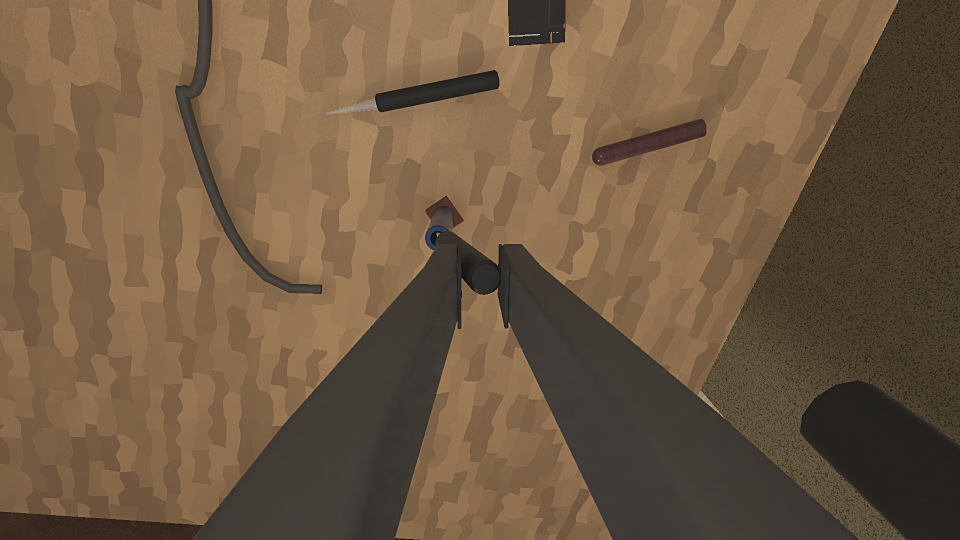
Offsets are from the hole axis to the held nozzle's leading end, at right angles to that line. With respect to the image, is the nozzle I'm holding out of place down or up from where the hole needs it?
up
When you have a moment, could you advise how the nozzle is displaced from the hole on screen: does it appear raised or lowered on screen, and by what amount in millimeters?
Raised, 2.5 mm
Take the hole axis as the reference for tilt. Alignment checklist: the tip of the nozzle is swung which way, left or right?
left
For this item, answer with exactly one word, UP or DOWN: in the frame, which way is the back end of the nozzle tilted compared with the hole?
UP
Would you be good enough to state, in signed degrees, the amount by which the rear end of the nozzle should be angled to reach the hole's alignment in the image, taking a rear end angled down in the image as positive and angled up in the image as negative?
+4.2°
